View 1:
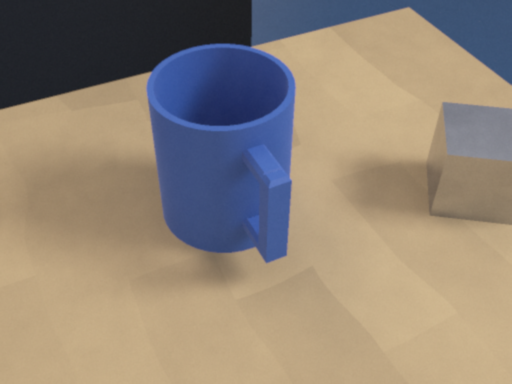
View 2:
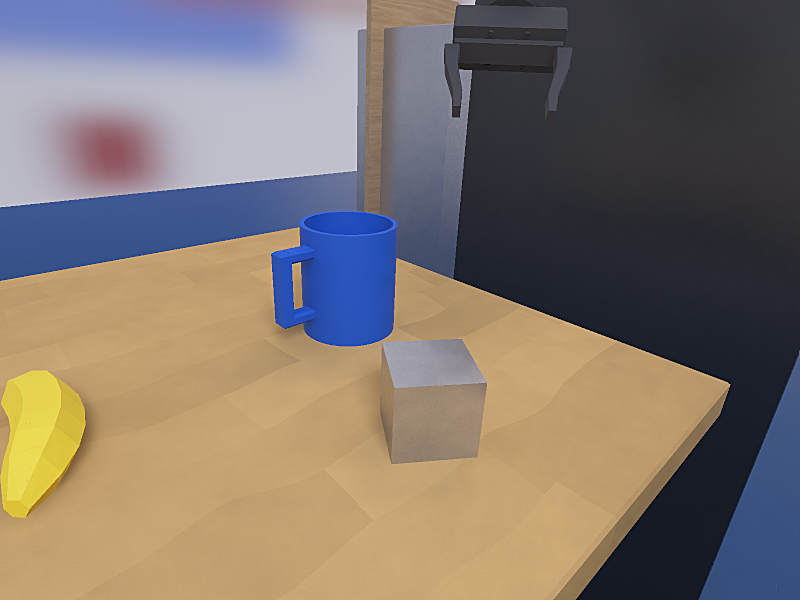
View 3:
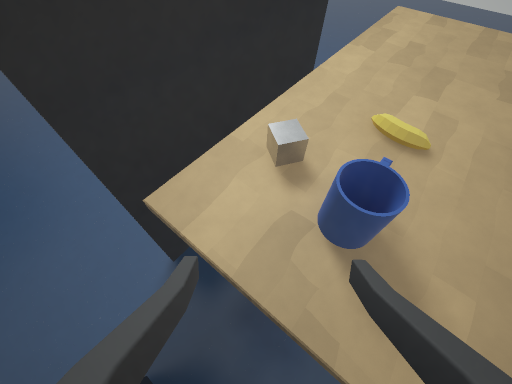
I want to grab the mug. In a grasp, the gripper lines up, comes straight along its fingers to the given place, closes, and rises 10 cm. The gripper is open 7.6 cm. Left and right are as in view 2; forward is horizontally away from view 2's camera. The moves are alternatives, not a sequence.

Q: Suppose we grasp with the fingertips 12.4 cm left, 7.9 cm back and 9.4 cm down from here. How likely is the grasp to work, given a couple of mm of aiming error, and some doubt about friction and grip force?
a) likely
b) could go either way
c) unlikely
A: a

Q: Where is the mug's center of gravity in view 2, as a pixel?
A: (342, 284)

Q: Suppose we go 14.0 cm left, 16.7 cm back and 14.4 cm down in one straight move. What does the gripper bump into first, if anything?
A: The mug

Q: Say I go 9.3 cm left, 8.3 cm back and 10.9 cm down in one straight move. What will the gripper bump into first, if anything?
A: The mug
